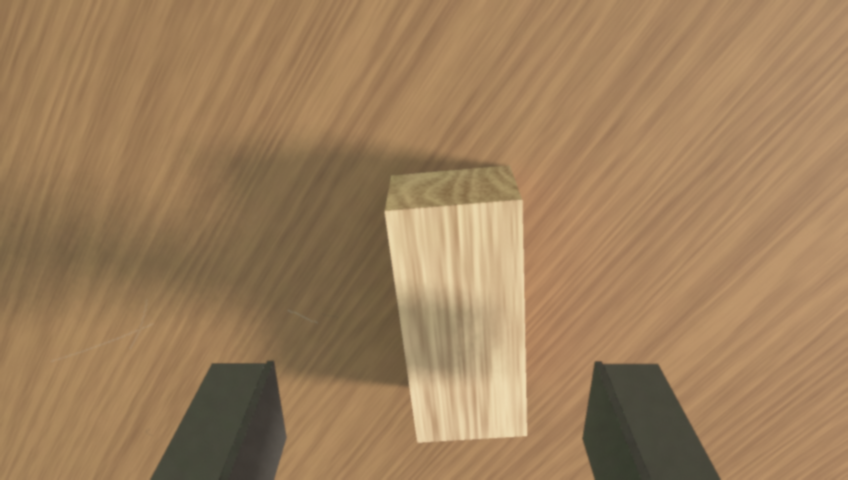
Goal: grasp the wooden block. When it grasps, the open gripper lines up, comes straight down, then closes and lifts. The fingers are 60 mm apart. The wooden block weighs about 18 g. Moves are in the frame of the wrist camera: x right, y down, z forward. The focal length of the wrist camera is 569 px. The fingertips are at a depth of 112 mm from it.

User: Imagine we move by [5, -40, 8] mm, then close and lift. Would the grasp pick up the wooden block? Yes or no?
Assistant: Yes
